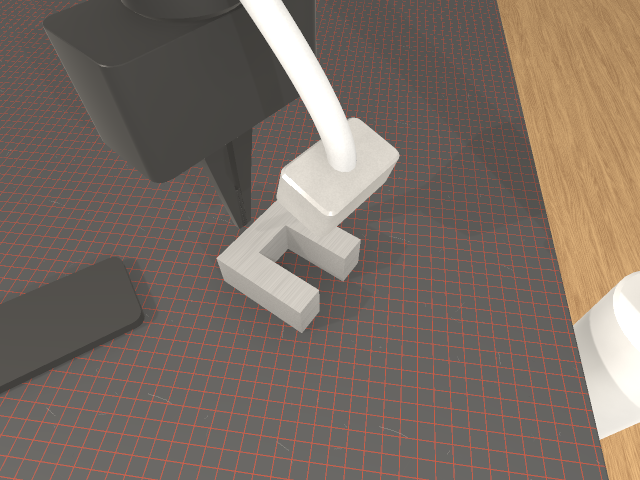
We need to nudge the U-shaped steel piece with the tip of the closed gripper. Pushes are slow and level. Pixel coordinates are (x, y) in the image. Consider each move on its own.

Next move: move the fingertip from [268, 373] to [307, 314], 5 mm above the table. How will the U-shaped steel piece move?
It slides, and turns counterclockwise by about 15° (seen from above).

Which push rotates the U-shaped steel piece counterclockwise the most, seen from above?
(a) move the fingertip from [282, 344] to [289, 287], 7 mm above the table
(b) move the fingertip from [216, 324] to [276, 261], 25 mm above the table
(a)

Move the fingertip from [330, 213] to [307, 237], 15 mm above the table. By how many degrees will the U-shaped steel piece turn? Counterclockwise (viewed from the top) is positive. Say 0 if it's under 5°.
0

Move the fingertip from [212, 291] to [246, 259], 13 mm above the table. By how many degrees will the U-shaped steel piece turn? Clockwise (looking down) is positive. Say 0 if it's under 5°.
19

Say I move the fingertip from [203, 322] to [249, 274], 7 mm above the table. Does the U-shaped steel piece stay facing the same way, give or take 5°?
No.

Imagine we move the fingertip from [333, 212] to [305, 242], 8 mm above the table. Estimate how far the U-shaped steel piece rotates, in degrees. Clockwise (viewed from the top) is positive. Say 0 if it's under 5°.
0
